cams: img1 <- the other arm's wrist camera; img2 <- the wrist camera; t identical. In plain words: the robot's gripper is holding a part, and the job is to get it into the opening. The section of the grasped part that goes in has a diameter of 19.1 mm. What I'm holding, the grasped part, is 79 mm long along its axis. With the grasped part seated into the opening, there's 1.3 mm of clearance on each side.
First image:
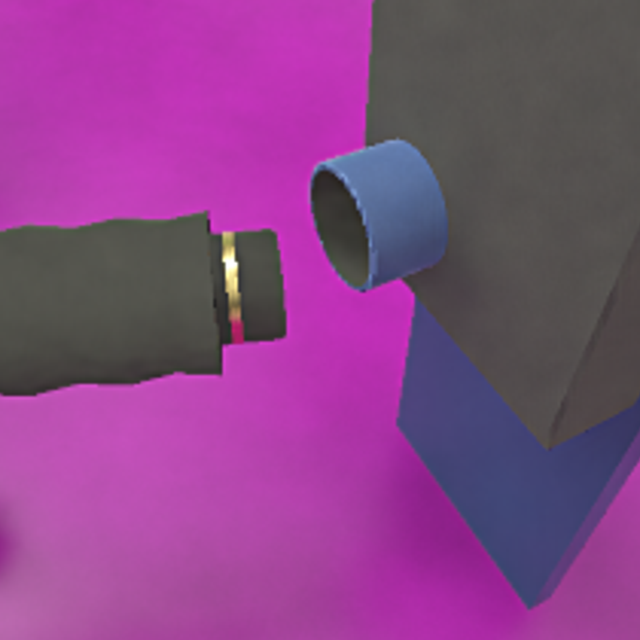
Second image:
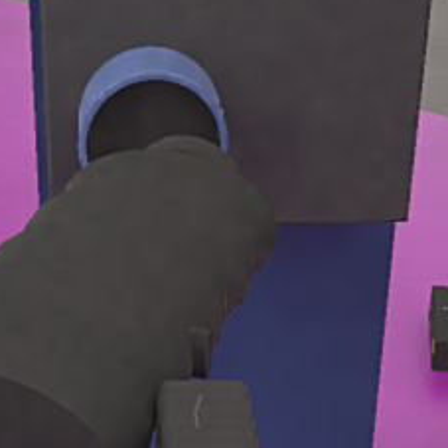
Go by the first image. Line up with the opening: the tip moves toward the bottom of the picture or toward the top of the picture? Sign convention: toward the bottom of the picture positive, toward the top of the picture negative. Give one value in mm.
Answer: -5.5
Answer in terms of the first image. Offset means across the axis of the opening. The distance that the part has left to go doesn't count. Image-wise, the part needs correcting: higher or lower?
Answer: Higher
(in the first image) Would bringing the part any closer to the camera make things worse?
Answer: Yes
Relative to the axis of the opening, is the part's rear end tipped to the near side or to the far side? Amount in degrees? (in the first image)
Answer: far side, 13.6°
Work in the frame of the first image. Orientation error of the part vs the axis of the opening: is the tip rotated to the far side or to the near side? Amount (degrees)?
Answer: near side, 13.6°
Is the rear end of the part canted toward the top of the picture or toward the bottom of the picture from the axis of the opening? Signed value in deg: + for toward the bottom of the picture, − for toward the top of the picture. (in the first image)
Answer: -14.7
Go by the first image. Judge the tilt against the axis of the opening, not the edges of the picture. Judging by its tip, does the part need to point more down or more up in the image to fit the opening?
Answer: up
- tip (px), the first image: (280, 284)
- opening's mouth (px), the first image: (339, 229)
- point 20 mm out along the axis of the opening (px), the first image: (236, 265)
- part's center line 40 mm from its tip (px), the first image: (39, 306)
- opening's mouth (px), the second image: (153, 146)
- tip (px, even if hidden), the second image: (188, 195)
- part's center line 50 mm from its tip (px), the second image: (73, 333)
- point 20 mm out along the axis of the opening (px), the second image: (158, 190)
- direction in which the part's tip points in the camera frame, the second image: [0.34, -0.48, 0.80]
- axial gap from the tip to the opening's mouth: 14.2 mm
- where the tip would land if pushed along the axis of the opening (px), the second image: (182, 163)
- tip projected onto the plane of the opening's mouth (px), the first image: (352, 257)
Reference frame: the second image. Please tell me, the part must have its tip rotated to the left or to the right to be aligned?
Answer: To the left.
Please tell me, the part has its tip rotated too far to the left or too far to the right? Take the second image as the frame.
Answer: Too far to the right.
